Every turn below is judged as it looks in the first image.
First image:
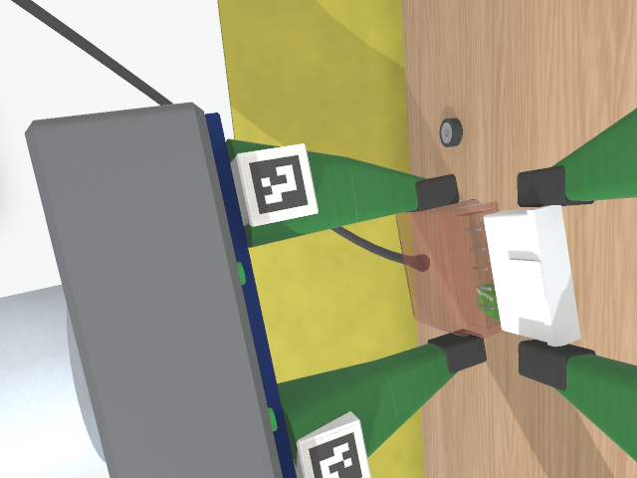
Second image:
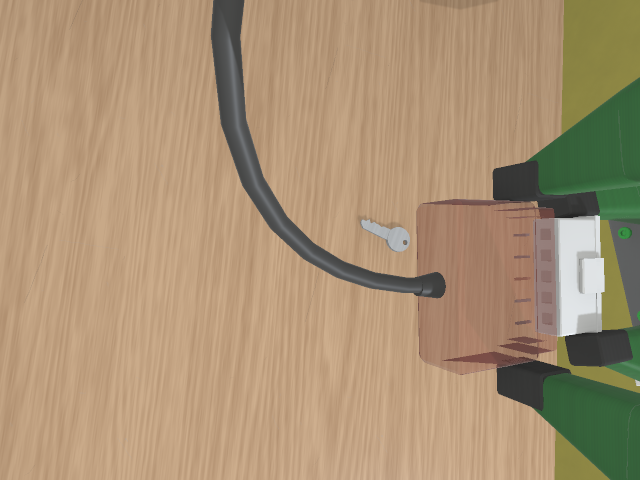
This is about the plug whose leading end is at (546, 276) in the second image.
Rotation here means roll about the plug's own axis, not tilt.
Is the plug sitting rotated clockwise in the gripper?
no
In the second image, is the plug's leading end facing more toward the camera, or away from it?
toward
